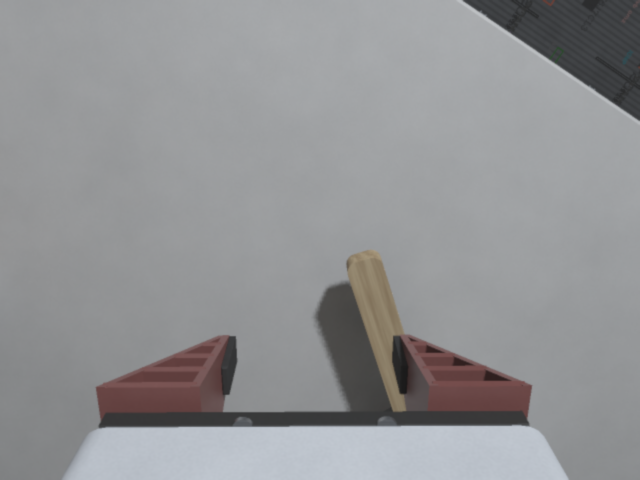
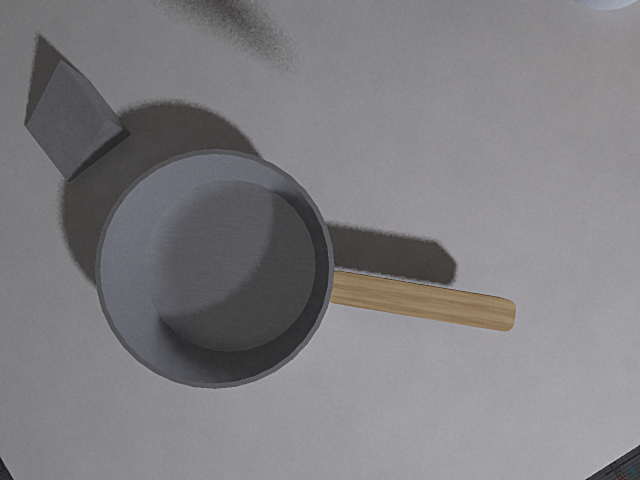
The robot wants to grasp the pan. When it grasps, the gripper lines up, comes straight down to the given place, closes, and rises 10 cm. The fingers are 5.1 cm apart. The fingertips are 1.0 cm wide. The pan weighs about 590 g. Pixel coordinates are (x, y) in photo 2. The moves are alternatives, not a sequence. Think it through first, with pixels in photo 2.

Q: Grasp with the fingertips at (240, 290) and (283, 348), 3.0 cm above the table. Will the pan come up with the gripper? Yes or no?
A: Way in: a finger hits the pan at (289, 355).
Answer: No

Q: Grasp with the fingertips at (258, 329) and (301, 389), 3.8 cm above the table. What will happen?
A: Way in: clear.
The fingers overlap it by 1.0 cm from their tips.
Width at the pads: 0.5 cm
Once gripped, the pads press on it about 10° from head-on.
Weight: about 590 g
Center of mass: (237, 267), 7.2 cm horizontally from the middle of where it's gripped
That's more twist than the pads can resist.
Answer: It swings in the fingers, since they grip too far from its center of mass.
